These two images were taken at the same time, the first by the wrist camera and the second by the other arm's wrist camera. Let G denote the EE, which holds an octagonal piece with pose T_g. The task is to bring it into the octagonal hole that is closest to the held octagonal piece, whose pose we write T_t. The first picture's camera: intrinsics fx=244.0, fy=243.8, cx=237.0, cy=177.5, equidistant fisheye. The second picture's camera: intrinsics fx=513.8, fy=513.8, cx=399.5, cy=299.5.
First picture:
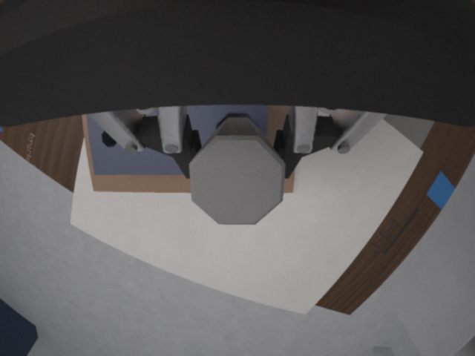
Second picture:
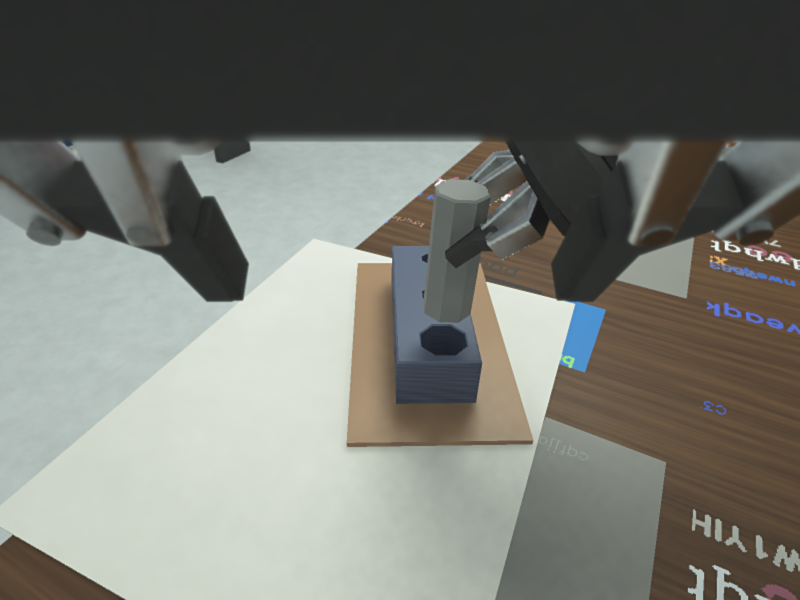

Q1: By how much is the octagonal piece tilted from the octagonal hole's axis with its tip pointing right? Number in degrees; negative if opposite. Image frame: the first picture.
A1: 0

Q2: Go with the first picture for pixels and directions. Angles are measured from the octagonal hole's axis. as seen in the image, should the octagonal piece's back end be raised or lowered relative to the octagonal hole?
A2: it should be lowered.

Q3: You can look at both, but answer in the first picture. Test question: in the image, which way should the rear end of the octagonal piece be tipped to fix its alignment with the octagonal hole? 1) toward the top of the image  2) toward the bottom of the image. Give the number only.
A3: 2
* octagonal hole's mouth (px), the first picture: (237, 133)
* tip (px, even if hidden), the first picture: (237, 140)
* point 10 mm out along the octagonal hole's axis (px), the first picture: (237, 136)
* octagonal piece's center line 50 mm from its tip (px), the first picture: (237, 158)
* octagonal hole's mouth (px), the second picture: (443, 339)
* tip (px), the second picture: (446, 309)
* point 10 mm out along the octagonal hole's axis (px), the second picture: (444, 327)
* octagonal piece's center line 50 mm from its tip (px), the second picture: (455, 241)
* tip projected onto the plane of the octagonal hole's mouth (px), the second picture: (443, 339)
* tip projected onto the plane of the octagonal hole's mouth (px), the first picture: (237, 133)
